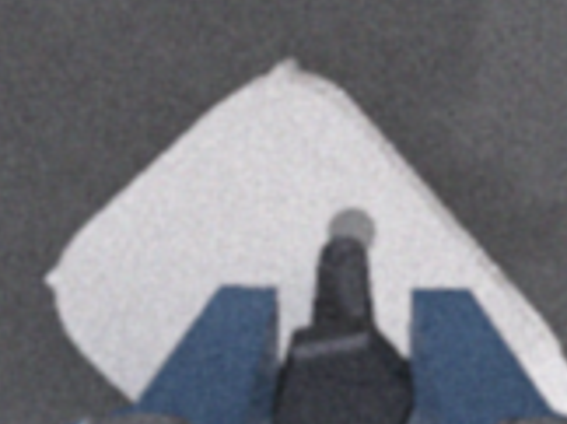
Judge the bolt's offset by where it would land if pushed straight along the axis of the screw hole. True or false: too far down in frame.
False

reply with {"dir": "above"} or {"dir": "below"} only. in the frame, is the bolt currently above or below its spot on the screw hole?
{"dir": "above"}

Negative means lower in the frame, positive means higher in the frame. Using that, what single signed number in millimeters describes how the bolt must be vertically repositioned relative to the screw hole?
-3.0 mm

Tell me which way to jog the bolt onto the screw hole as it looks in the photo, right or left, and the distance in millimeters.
Right, 1.4 millimeters
